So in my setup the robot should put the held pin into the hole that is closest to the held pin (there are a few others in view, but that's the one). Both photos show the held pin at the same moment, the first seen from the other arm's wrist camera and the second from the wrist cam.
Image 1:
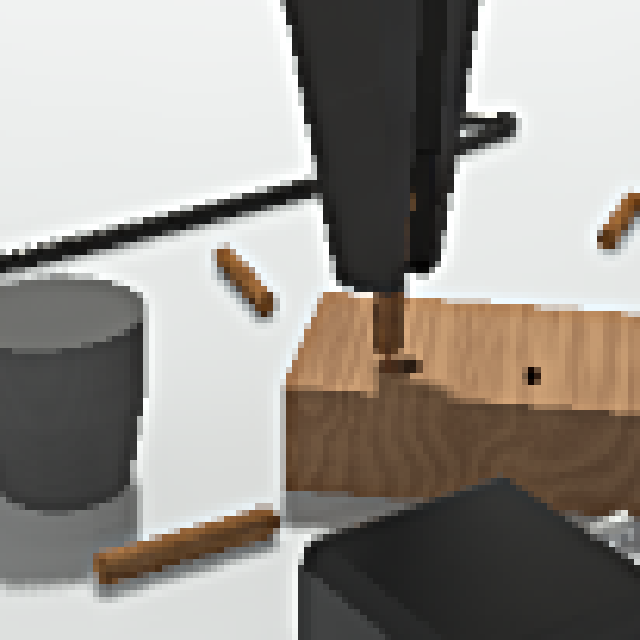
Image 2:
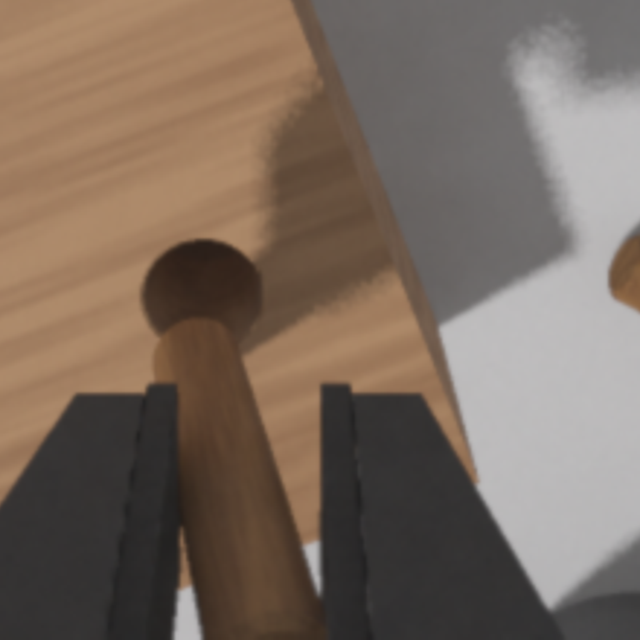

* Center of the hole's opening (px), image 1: (400, 365)
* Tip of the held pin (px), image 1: (387, 349)
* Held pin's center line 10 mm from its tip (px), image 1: (390, 298)
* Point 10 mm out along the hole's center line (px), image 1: (401, 309)
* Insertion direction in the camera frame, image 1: [0.03, 0.89, 0.45]
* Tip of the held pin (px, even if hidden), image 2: (195, 357)
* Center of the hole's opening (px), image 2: (203, 296)
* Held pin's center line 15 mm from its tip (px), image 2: (227, 485)
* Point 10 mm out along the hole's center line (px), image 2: (199, 387)
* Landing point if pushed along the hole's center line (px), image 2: (196, 338)
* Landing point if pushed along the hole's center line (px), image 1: (386, 361)
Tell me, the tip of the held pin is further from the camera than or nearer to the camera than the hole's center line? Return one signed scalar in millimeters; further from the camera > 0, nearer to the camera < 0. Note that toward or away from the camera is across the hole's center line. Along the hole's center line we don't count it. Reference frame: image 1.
1.6
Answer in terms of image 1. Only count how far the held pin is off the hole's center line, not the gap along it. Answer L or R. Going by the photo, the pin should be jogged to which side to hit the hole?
R
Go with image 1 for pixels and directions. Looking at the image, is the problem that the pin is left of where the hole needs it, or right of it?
It's left of it.
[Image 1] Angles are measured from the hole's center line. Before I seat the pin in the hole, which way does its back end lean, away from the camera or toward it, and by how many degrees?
Toward the camera, by 10 degrees.
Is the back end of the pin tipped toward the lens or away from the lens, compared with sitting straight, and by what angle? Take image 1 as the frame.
Toward the lens, 10°
